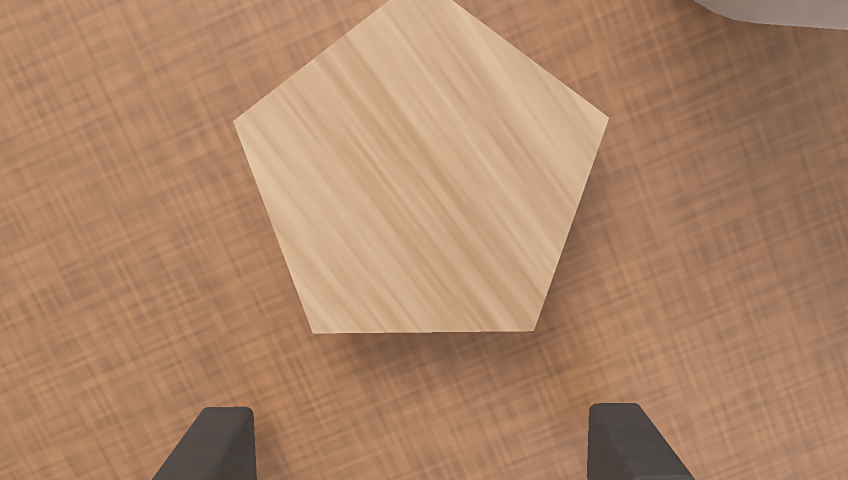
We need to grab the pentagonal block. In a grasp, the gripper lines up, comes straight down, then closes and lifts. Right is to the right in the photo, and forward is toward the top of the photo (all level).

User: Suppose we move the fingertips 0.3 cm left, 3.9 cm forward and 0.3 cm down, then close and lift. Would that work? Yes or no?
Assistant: Yes

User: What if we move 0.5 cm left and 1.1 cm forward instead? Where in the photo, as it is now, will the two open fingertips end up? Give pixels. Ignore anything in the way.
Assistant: (227, 394) and (563, 390)
